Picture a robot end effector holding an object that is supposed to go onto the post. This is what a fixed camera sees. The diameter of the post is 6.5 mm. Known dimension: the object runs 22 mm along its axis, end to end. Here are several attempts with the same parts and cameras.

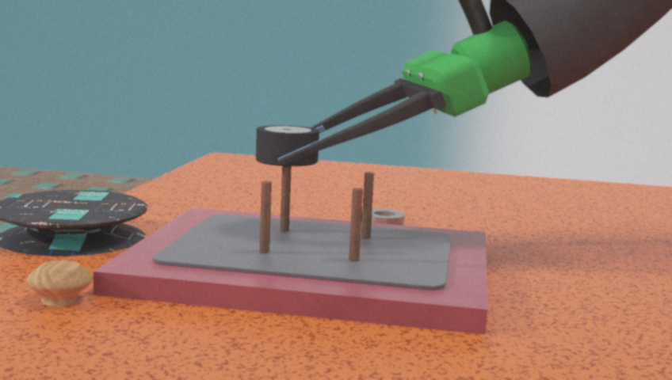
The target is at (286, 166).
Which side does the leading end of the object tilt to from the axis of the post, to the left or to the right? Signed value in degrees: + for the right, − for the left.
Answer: 0

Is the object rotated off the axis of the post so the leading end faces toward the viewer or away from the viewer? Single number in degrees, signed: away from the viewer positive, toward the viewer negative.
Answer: 0

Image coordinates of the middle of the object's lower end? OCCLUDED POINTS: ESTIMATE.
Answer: (286, 161)

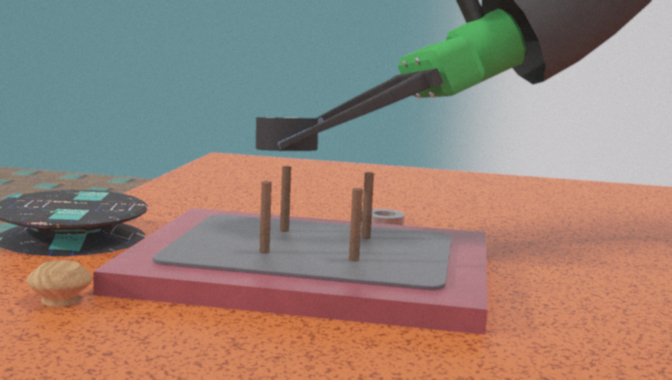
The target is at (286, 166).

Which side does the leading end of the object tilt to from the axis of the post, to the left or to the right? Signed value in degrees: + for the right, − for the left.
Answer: 1

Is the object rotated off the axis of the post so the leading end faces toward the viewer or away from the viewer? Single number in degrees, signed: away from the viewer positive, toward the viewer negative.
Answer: -6

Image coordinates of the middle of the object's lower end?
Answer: (286, 149)

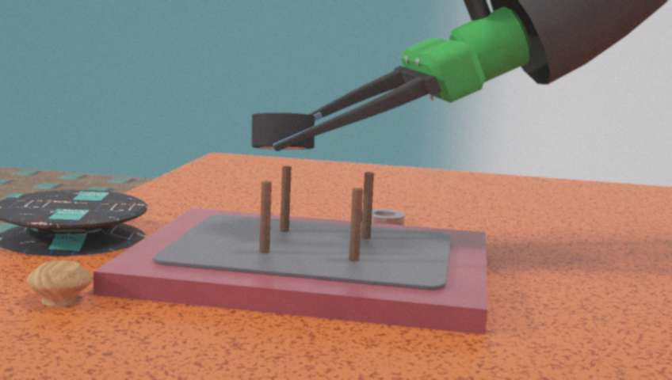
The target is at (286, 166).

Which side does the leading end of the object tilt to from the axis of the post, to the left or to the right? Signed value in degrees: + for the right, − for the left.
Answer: 1

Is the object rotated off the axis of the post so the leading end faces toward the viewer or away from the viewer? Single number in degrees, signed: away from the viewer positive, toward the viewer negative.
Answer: -12

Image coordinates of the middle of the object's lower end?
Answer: (282, 148)

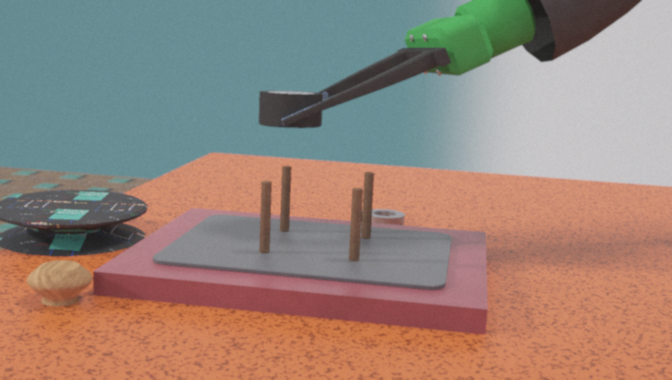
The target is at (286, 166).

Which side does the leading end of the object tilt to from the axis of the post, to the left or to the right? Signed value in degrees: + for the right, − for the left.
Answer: 0

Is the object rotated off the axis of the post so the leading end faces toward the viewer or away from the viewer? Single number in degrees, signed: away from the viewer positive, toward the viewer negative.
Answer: -2

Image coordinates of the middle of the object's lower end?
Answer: (290, 125)

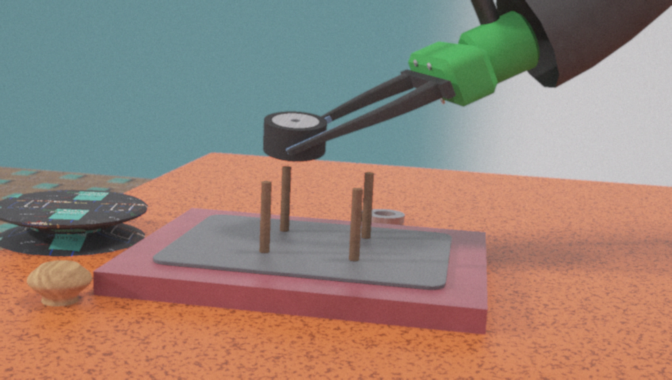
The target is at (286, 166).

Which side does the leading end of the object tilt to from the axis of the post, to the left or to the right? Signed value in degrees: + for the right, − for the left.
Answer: -1

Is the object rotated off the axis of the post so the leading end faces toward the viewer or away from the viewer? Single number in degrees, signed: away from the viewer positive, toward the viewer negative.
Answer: 10

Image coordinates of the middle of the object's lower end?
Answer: (294, 151)

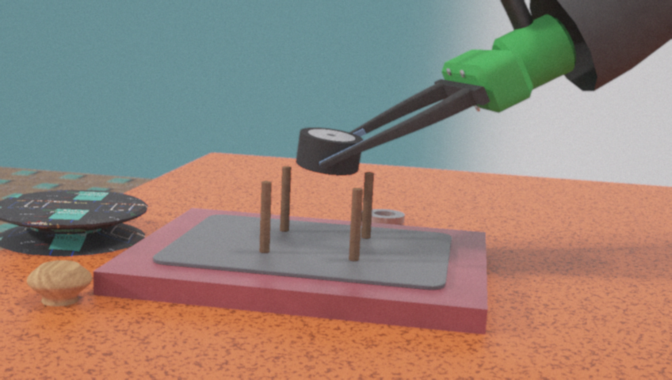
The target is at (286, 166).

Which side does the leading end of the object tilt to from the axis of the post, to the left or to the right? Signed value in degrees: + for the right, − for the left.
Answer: -6

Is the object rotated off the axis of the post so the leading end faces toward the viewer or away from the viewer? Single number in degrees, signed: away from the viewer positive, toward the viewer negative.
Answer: 4

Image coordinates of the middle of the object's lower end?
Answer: (327, 166)
